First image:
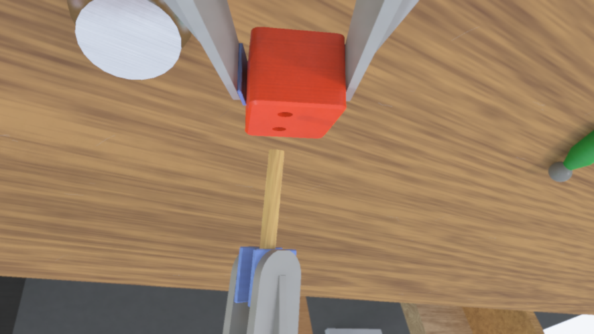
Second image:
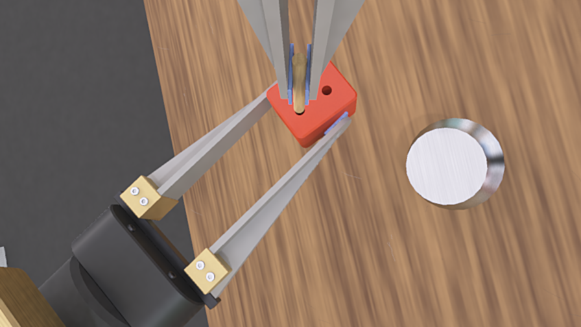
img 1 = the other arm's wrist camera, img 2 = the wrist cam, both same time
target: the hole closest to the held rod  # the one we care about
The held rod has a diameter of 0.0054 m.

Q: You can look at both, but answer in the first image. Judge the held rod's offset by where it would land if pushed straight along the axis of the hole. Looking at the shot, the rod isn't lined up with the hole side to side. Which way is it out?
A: Left
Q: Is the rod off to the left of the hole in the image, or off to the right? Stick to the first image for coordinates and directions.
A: It's off to the left.
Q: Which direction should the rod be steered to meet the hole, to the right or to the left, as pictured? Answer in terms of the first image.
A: It should be steered to the right.
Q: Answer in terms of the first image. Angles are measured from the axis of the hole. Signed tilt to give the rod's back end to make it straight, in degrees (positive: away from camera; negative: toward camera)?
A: -4.3°
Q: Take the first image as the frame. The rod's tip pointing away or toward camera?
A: toward
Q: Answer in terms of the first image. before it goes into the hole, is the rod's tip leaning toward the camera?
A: yes
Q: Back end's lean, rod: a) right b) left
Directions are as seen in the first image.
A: b
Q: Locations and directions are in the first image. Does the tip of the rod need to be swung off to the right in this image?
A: No.
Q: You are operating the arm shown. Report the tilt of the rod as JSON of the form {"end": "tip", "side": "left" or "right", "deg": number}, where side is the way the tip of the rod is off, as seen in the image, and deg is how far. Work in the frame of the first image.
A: {"end": "tip", "side": "right", "deg": 4.7}
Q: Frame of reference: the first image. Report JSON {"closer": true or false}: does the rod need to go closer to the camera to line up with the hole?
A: {"closer": false}
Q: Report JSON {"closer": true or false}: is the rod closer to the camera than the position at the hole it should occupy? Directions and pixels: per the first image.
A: {"closer": true}
